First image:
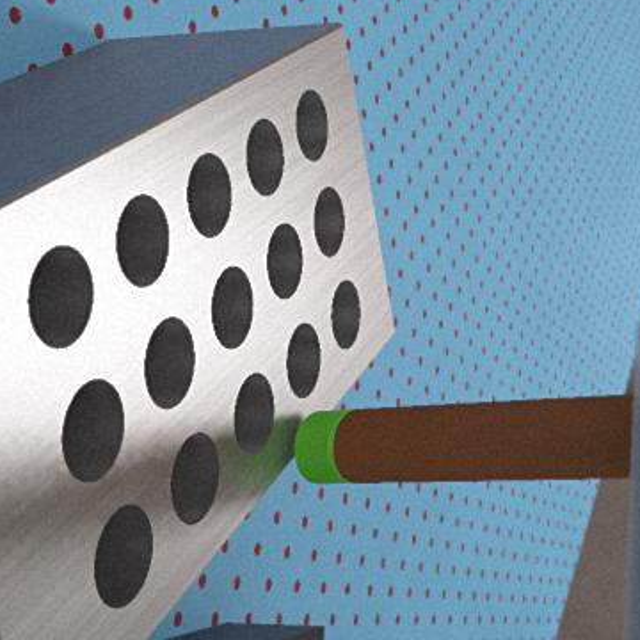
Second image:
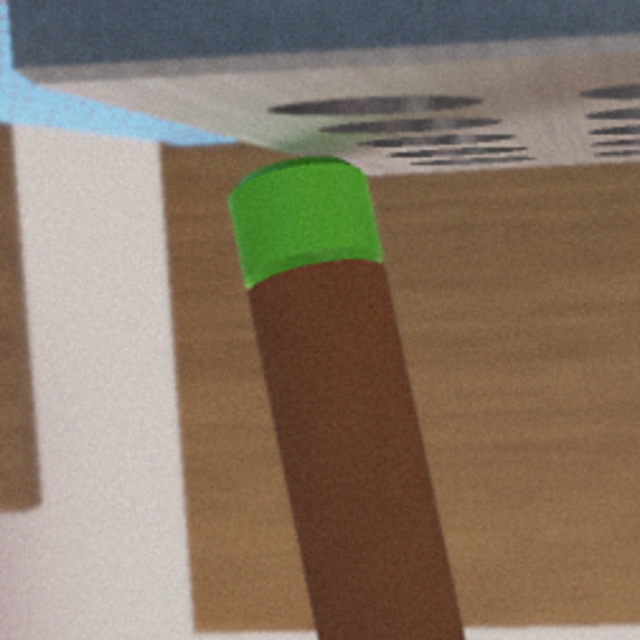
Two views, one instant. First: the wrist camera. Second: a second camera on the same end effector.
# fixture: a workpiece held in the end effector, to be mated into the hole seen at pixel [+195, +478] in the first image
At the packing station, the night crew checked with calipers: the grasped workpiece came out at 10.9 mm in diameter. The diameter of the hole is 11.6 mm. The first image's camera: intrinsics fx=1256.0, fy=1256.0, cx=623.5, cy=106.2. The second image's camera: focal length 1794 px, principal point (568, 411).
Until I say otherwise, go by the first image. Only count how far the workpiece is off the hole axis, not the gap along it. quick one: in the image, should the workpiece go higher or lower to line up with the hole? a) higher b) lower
b
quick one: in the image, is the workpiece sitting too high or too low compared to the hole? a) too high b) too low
a
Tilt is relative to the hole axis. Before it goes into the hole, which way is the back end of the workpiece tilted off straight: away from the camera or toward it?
The back end is tilted 18° toward the camera.
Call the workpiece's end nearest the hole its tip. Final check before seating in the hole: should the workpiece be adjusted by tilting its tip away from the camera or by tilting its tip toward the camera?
It should be adjusted by tilting its tip 18° toward the camera.
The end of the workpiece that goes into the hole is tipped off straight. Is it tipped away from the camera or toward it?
away
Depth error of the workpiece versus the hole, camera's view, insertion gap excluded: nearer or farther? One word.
farther
